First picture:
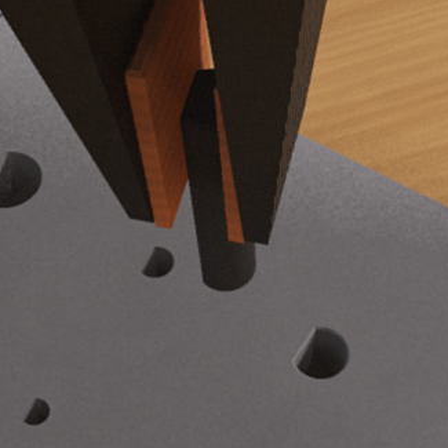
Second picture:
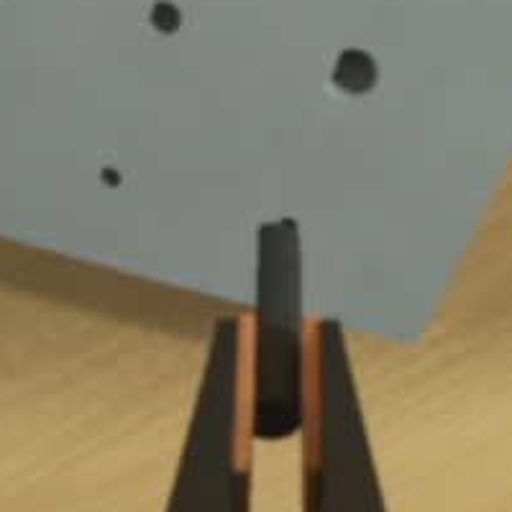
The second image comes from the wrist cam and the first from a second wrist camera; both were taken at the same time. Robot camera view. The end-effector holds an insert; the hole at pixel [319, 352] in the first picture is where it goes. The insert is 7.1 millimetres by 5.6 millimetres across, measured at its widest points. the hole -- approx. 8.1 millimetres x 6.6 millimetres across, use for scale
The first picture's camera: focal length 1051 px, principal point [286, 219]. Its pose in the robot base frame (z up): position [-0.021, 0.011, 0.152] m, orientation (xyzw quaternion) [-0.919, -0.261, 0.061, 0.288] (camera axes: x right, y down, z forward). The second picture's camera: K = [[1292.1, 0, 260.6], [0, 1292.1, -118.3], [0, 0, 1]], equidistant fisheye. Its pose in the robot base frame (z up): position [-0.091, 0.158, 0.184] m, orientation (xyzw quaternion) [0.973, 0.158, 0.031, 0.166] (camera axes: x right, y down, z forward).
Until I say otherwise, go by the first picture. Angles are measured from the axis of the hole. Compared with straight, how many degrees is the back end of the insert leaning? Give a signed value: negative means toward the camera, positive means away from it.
-3°
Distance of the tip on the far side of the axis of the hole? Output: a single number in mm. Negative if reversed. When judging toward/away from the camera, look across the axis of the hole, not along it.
-5.7
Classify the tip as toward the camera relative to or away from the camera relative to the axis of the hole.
toward
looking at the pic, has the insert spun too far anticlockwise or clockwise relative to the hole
anticlockwise
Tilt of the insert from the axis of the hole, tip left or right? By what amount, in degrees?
right, 2 deg
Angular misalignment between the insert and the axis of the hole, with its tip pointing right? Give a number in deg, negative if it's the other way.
+2
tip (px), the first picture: [226, 266]
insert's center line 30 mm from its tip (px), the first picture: [210, 112]
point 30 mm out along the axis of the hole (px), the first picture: [335, 241]
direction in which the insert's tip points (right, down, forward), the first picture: [0.00, 0.52, 0.85]
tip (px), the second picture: [273, 241]
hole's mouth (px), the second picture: [349, 74]
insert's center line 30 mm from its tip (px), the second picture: [270, 406]
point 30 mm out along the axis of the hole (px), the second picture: [366, 182]
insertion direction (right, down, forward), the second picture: [-0.01, -0.33, 0.94]
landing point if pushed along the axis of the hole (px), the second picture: [270, 119]
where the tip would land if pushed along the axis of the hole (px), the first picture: [228, 383]
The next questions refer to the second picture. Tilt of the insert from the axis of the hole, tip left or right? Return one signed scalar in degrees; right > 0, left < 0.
+2
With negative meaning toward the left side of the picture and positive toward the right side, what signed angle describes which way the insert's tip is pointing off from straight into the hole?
+2°
